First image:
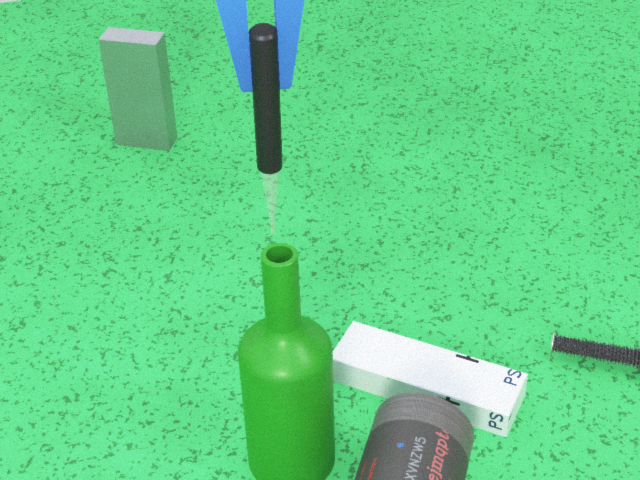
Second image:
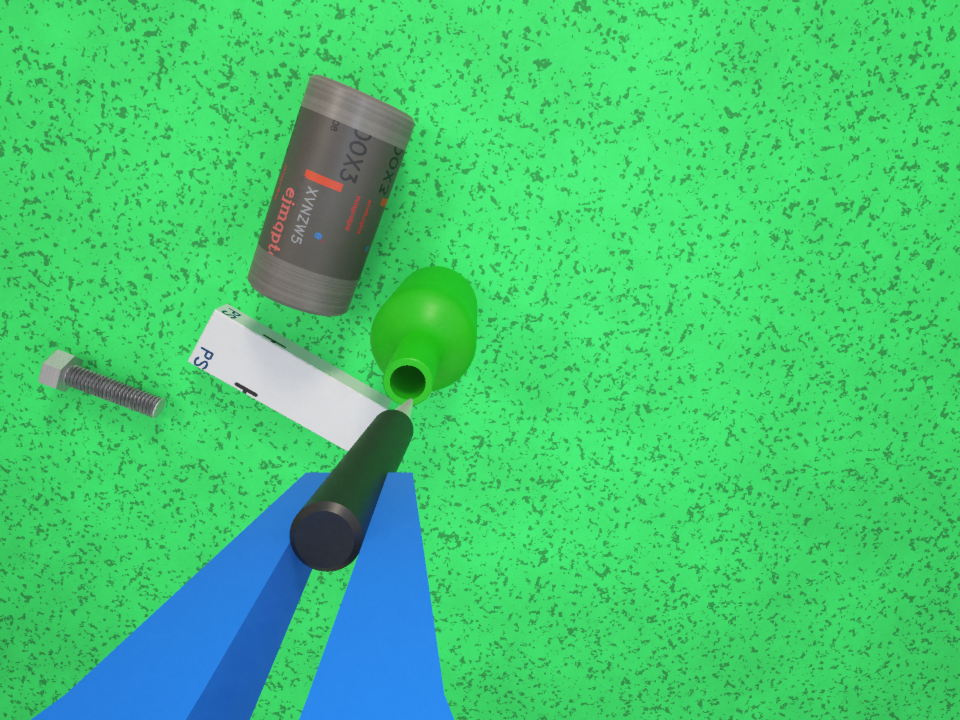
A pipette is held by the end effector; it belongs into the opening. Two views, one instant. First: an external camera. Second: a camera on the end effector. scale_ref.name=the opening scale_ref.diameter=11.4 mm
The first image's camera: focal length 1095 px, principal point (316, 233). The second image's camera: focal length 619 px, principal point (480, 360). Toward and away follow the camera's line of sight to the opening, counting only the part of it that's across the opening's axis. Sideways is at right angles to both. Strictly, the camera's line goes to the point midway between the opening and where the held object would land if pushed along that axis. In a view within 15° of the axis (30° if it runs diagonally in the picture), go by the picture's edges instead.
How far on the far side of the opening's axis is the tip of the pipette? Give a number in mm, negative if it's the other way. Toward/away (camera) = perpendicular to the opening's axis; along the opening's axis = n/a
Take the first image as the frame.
3
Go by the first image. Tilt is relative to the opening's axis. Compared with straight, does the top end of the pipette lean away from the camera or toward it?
toward
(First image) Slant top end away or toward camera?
away
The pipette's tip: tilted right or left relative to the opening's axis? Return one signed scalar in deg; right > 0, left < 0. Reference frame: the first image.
-1
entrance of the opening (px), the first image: (279, 254)
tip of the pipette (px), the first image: (273, 233)
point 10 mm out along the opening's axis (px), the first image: (278, 235)
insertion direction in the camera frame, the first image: [0.03, 0.79, 0.62]
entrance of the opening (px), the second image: (407, 382)
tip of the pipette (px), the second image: (410, 400)
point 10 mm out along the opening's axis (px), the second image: (404, 392)
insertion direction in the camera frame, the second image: [0.00, -0.26, 0.96]
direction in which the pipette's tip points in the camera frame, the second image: [0.00, -0.12, 0.99]
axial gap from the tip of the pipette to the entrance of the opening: 9 mm
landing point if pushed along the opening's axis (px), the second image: (414, 391)
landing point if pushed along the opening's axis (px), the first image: (274, 250)
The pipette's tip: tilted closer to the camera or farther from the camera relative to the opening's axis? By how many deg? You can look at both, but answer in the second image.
8° farther
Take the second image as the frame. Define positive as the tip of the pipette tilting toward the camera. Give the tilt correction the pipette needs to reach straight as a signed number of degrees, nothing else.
8
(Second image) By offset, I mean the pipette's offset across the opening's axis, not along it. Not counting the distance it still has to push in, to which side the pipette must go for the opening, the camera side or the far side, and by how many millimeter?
To the camera side, 2 mm.
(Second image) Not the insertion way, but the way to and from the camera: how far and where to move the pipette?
2 mm closer to the camera
